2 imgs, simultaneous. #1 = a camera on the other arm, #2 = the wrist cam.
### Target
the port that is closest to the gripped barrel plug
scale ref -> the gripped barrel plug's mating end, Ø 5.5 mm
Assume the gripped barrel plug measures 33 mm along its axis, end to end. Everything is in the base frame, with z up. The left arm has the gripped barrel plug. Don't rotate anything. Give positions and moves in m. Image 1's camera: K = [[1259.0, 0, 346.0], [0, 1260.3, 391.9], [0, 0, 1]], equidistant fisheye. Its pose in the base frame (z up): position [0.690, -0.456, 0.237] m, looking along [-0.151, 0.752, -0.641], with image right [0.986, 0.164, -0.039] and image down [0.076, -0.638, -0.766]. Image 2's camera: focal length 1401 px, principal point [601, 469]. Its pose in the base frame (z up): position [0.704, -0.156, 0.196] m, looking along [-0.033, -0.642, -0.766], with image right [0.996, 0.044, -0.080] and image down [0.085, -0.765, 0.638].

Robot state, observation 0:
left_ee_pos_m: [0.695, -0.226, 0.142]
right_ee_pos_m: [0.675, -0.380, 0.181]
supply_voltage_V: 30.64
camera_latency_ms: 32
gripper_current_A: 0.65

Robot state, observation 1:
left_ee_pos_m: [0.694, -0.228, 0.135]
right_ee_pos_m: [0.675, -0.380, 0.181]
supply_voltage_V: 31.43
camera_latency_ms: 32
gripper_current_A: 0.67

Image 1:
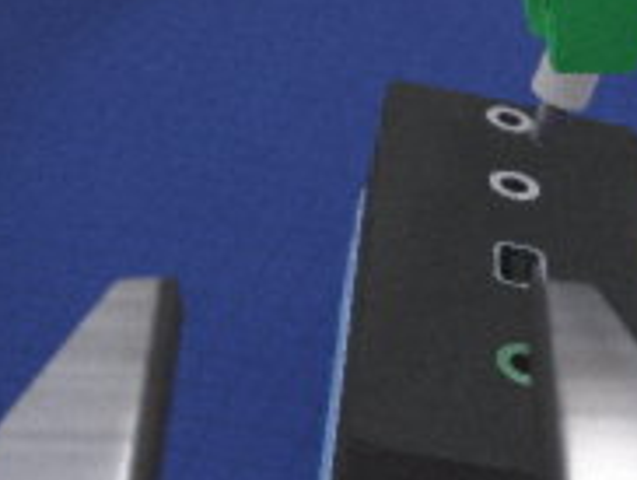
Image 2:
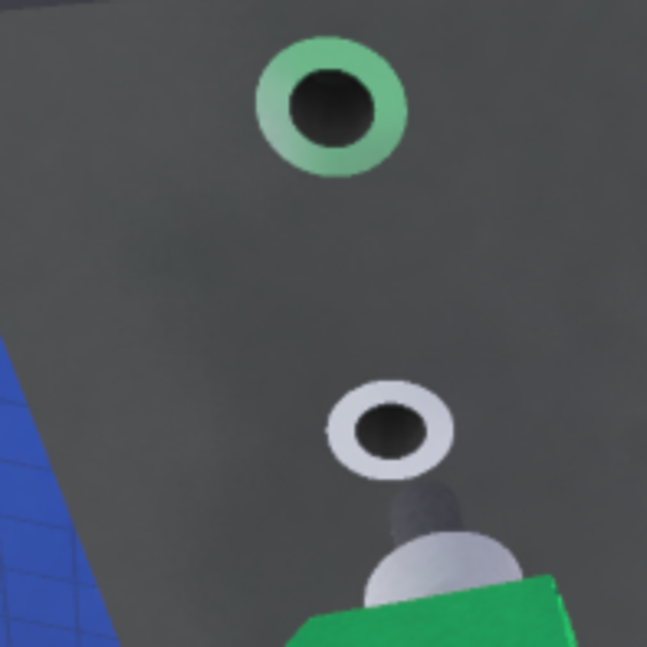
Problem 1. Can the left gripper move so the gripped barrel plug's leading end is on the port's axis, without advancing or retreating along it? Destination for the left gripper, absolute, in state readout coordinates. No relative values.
[0.692, -0.229, 0.136]

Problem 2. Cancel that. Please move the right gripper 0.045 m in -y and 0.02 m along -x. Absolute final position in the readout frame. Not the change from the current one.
[0.655, -0.425, 0.181]

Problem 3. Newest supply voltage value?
31.43 V
